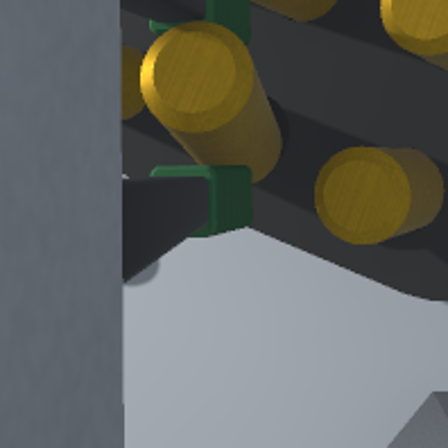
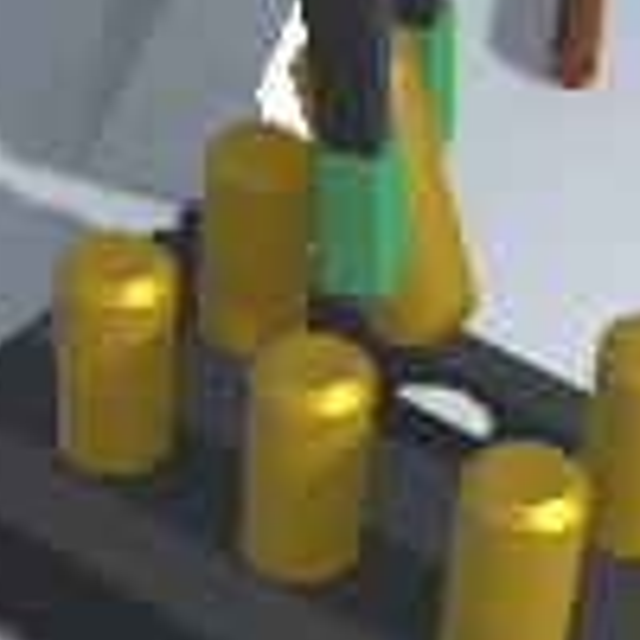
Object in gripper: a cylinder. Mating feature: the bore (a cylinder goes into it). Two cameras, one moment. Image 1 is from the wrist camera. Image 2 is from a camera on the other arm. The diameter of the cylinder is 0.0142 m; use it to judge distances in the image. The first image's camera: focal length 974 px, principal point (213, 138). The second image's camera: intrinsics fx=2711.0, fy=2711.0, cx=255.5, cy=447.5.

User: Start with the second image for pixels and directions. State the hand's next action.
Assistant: Swing the cylinder's tail end 15 degrees right and 9 degrees away from the camera, pivoting on its tip. Move the cylinder 2.8 mm right and 3.1 mm toward the camera. Then push it straight in.
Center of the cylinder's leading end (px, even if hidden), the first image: (240, 146)
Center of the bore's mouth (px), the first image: (250, 132)
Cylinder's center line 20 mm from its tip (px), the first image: (223, 118)
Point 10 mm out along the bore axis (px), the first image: (229, 131)
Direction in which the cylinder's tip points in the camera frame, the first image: [0.15, 0.21, 0.97]
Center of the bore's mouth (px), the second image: (433, 413)
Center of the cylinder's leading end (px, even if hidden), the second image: (423, 313)
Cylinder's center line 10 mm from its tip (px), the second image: (407, 258)
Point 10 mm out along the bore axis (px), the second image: (440, 353)
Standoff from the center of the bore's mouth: 13.6 mm
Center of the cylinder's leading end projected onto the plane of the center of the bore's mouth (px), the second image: (413, 394)
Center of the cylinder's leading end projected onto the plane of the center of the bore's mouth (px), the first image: (267, 147)
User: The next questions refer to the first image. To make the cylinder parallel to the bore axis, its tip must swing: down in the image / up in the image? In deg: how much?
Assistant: 12 degrees up
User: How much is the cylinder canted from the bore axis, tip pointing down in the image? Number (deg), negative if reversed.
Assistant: +12
